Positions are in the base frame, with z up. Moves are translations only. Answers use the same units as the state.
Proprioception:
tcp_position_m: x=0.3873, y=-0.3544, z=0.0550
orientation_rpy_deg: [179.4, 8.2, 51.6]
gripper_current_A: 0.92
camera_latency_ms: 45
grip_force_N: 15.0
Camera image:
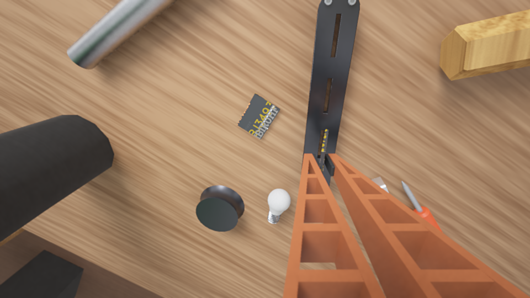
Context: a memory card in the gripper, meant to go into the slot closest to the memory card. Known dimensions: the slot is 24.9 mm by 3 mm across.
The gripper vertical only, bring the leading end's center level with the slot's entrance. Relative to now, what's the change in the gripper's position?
x=0.0000, y=0.0000, z=-0.0251
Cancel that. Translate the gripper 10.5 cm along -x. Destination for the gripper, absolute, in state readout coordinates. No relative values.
x=0.2823, y=-0.3544, z=0.0550
